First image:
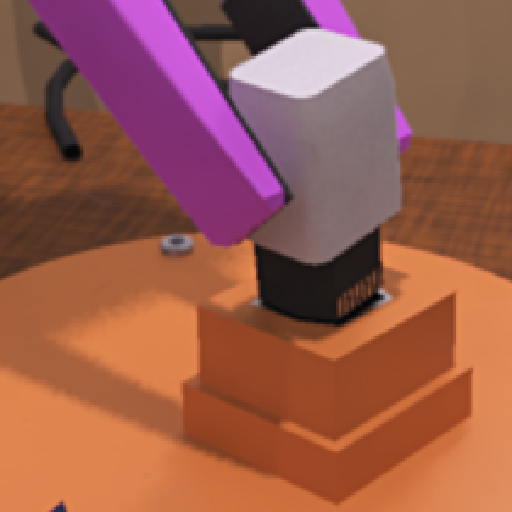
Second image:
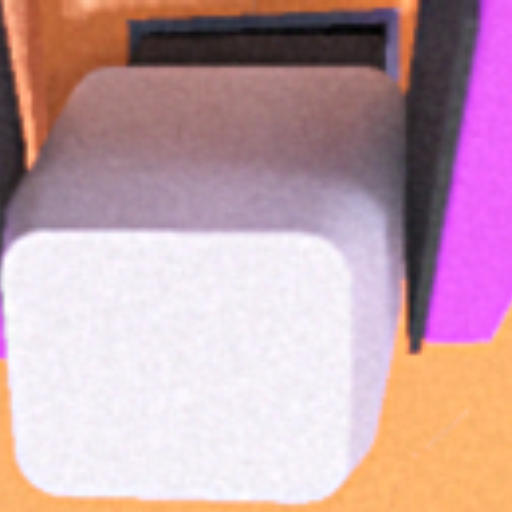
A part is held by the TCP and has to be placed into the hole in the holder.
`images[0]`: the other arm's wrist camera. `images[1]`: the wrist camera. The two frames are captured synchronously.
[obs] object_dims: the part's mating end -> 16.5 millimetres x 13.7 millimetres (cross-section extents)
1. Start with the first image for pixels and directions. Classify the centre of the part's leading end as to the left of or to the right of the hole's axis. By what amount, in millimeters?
0 mm
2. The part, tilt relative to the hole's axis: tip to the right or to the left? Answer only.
right
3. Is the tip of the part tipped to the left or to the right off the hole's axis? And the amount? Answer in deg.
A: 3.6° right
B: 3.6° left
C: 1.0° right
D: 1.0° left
A
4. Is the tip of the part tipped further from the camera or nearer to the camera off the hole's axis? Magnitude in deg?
7.8° further
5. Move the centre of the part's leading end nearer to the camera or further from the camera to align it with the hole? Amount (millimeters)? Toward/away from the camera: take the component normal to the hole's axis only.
0 mm
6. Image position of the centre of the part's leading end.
(326, 290)
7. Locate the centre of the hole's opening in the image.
(327, 297)
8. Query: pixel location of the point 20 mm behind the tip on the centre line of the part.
(317, 179)
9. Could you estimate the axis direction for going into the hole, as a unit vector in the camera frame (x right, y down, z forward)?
[0.04, 0.95, 0.32]
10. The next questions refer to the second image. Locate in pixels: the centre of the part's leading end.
(263, 140)
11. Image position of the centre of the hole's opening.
(264, 135)
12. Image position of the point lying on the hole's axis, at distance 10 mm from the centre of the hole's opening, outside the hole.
(267, 179)
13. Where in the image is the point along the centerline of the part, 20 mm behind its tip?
(224, 245)
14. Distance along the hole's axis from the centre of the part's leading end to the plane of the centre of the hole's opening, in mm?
1 mm
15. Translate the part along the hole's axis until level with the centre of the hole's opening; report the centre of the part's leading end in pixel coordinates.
(262, 134)
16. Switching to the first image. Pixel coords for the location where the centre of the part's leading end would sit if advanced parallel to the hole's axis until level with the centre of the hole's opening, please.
(326, 297)
